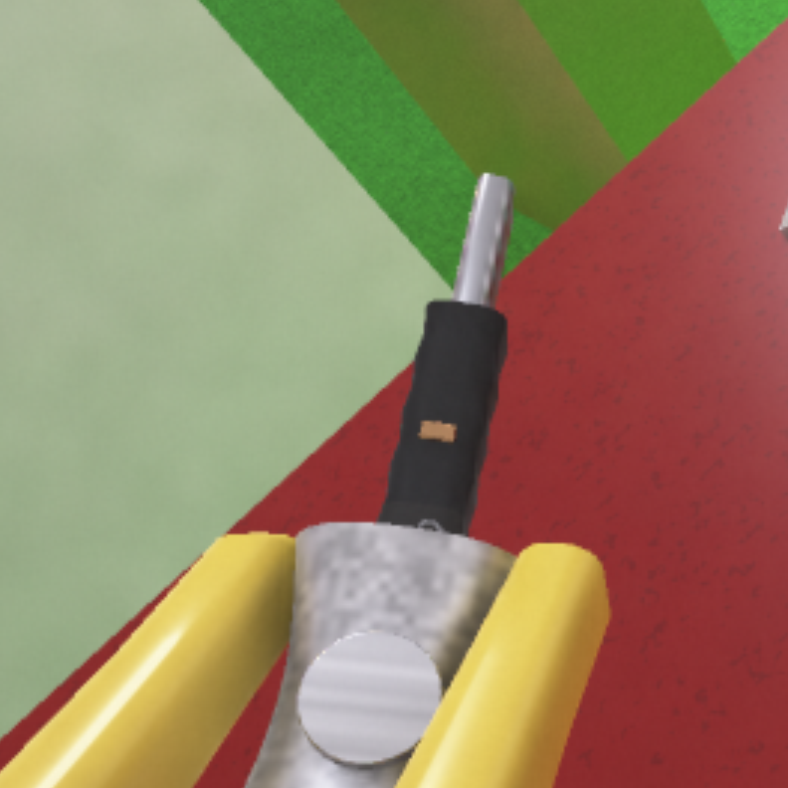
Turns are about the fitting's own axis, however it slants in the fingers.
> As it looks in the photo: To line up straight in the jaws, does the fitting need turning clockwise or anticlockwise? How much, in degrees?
17.3° anticlockwise

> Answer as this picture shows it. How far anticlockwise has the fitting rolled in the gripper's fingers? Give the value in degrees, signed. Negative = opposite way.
-17.3

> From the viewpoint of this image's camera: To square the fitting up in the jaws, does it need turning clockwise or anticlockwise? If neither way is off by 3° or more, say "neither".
anticlockwise
